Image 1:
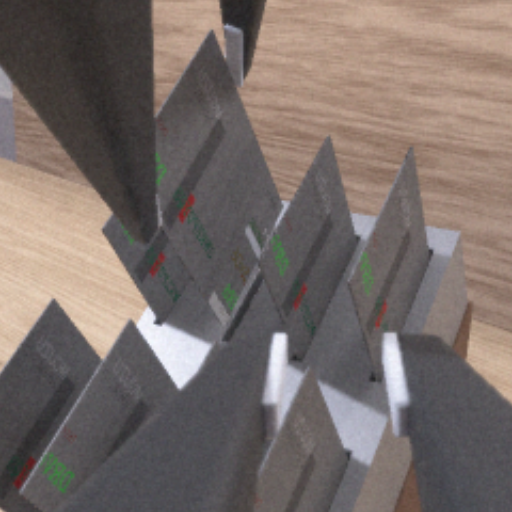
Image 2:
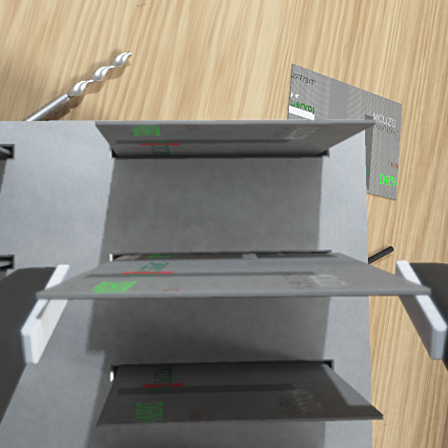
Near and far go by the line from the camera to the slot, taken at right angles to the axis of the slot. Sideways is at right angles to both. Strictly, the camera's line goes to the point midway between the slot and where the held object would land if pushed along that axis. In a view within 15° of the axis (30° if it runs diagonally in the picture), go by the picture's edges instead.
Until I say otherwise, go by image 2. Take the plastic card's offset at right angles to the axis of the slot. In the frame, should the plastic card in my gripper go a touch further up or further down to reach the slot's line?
down
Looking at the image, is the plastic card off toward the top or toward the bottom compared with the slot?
It's off toward the top of the image.
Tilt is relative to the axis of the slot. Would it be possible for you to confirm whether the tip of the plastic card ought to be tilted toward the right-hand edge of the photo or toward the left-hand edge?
It ought to be tilted toward the left-hand edge.
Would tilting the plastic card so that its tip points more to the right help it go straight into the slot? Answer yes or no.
no
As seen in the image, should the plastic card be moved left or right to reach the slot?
Left
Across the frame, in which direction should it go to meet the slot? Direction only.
left
